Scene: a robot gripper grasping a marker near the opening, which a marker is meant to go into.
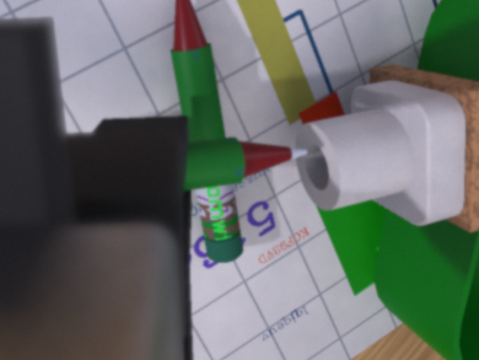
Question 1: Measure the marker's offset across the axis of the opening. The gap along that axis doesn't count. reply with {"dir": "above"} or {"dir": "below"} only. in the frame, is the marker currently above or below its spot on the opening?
{"dir": "above"}

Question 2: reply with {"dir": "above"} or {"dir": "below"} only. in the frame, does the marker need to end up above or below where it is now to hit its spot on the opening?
{"dir": "below"}

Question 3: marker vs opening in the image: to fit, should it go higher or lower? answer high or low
low

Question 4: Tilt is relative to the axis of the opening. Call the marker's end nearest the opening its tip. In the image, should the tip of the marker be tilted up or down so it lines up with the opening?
up

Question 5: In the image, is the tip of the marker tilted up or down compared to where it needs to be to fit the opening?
down

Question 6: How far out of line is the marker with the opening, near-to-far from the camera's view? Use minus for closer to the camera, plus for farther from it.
-12 mm
